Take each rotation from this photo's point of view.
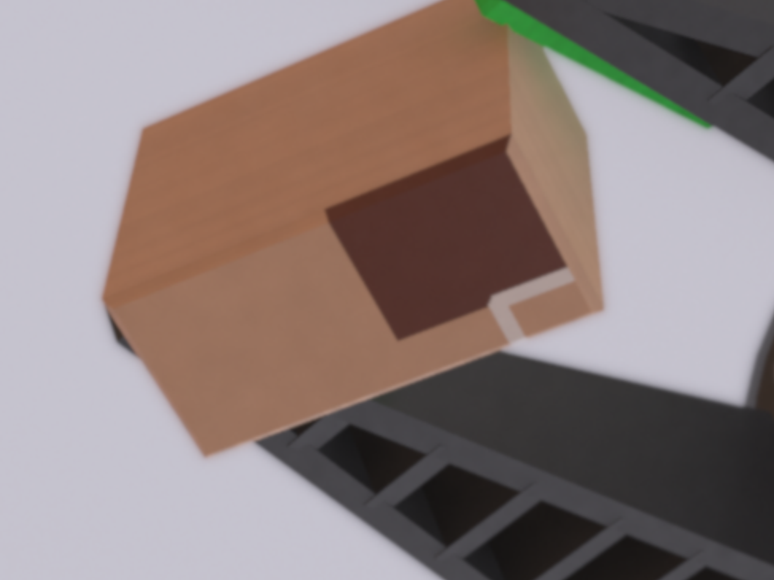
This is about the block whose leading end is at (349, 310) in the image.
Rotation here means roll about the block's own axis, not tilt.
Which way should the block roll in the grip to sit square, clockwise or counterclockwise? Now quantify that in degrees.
counterclockwise, 20 degrees
